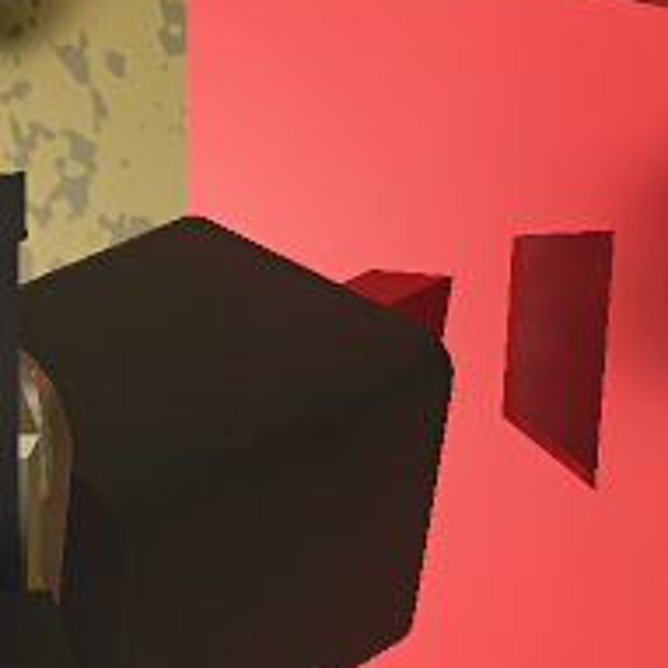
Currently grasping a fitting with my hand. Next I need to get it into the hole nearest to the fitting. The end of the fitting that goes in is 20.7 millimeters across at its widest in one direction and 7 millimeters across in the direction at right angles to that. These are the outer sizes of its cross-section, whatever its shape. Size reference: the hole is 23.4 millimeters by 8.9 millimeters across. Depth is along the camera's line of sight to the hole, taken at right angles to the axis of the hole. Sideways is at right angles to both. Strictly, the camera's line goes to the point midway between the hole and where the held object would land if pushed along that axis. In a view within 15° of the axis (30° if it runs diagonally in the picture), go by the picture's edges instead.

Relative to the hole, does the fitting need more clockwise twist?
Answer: No.

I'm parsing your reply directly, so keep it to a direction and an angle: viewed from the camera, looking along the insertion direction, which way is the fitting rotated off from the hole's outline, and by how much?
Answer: clockwise 6°

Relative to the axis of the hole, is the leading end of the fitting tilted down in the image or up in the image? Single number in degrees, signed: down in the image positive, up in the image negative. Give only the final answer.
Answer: 0

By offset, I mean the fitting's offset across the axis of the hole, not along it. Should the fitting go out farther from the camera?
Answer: No

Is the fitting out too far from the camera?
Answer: Yes
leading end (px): (401, 364)
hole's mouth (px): (555, 344)
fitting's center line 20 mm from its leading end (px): (245, 443)
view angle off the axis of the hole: 39°

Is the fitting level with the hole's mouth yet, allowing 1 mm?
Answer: no
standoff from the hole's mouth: 10 mm
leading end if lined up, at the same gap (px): (485, 381)
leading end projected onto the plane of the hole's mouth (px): (471, 330)
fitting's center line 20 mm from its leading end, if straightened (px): (243, 442)
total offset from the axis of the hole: 8 mm
